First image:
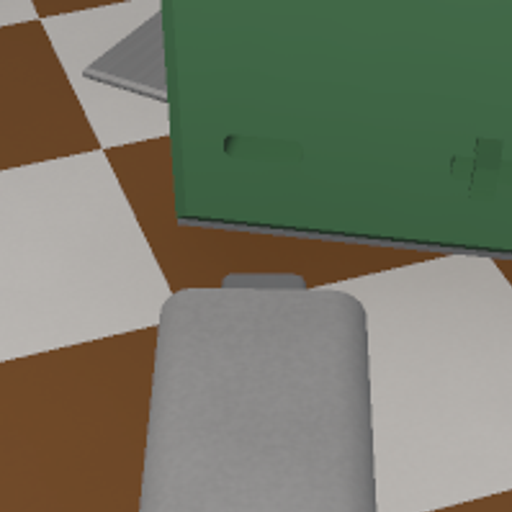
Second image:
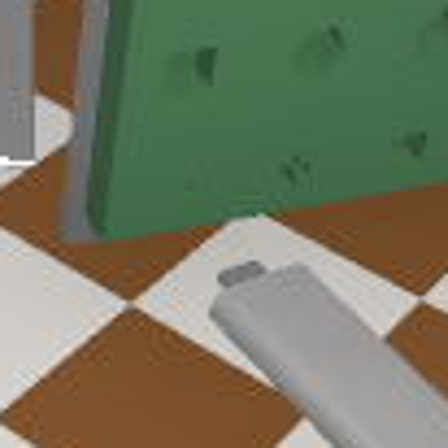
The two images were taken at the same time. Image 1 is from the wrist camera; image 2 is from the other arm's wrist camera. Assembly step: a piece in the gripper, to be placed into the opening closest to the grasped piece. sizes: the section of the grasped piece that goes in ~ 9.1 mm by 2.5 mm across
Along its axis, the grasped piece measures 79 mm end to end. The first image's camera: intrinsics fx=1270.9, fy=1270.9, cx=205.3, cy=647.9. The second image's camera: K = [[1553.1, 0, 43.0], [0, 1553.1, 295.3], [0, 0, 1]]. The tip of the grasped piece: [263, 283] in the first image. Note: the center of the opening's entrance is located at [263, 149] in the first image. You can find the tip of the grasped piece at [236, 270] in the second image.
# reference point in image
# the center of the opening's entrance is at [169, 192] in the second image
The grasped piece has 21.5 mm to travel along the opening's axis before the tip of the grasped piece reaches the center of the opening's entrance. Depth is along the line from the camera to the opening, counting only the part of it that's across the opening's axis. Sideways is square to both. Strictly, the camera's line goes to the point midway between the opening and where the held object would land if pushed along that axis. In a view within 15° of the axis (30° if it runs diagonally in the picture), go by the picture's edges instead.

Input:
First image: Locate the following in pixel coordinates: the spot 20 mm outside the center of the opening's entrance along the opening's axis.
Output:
[224, 250]
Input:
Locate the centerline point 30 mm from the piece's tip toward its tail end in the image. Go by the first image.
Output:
[258, 477]
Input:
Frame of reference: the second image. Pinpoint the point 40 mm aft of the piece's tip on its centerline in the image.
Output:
[377, 410]
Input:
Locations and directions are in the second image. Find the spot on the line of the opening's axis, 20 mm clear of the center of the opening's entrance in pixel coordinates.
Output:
[212, 259]
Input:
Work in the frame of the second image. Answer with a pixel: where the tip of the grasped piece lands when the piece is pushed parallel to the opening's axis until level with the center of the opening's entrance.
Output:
[189, 199]
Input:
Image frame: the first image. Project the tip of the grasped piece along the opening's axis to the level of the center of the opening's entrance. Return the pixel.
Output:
[301, 172]
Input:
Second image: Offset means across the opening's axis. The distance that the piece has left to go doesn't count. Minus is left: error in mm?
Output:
2.5 mm
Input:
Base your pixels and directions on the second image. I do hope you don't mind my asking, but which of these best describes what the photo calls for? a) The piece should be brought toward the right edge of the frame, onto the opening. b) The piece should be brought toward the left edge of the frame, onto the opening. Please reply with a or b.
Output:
b
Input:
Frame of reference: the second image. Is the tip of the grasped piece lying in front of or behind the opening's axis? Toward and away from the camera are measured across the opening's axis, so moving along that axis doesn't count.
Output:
Behind
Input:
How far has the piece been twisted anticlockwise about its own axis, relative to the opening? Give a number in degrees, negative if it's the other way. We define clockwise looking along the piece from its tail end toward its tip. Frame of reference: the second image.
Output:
-2
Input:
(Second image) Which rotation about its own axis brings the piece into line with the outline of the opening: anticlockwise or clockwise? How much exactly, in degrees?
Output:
Anticlockwise, 2°
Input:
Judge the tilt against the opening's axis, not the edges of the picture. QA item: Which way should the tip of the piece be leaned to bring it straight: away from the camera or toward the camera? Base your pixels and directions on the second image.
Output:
The tip should be leaned 6° away from the camera.
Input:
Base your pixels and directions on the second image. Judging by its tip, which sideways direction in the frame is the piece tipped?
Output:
Left
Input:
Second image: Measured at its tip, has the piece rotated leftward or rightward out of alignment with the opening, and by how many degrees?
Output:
Leftward, 10°
